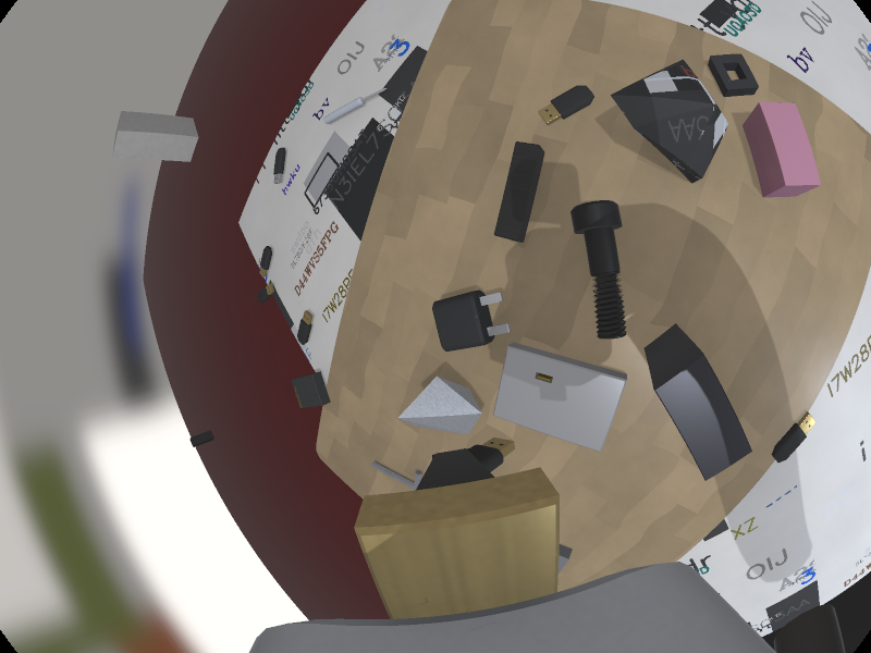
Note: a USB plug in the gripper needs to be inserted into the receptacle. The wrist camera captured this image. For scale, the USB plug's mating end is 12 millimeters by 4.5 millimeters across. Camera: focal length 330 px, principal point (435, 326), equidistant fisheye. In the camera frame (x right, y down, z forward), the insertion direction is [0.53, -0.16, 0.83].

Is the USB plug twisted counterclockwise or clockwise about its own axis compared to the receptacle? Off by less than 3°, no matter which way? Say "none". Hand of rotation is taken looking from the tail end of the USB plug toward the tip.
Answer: counterclockwise

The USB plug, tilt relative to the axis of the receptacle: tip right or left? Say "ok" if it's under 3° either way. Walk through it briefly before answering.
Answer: Tip at (504, 443)
10 mm back along its center line: (491, 452)
If it were straight, that would be at (496, 453)
The difference has a component of 5.2 px left
At about 2.15 px/mm, that's 5.2 / 2.15 = 2.4 mm
Its tail end leans asin(2.4 / 10) = 14° that way, so its tip points right
So: right

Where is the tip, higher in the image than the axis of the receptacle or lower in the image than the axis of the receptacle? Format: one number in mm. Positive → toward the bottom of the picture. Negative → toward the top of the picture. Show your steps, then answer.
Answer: Tip at (504, 443), receptacle at (543, 377)
Gap along the axis ≈ 83.9 mm
Pushed straight in, it lands at (547, 385)
Its miss has a component of 7.5 px toward the bottom of the picture
Scale that way ≈ 1.38 px/mm
Offset = 7.5 / 1.38 = 5.4 mm
So: +5.4

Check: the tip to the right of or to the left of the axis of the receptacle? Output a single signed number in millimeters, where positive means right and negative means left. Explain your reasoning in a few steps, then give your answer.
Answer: Tip at (504, 443), receptacle at (543, 377)
Gap along the axis ≈ 83.9 mm
Pushed straight in, it lands at (547, 385)
Its miss has a component of 4.0 px right
Scale that way ≈ 1.41 px/mm
Offset = 4.0 / 1.41 = 2.8 mm
So: +2.8

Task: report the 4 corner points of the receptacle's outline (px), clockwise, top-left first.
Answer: (536, 371), (553, 377), (551, 383), (534, 378)

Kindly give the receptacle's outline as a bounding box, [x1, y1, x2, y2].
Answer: [534, 371, 553, 383]

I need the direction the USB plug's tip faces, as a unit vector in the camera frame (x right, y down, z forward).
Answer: [0.72, -0.16, 0.68]

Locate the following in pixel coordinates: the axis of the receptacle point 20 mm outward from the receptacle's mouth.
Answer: (536, 387)

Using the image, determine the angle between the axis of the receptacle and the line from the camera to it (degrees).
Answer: 22°

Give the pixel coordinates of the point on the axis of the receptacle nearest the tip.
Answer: (499, 431)
